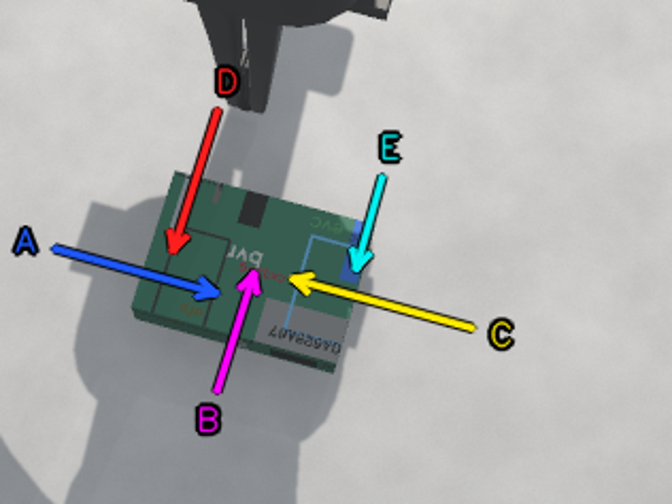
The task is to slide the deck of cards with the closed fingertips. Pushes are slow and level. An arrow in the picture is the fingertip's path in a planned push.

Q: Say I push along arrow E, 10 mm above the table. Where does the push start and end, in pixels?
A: From (382, 177) to (356, 268)

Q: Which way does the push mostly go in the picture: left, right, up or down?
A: down

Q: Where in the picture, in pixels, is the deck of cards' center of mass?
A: (254, 272)

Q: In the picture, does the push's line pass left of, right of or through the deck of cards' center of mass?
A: Right of it

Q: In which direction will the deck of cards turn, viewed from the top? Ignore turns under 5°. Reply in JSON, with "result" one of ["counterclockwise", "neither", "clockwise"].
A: {"result": "clockwise"}
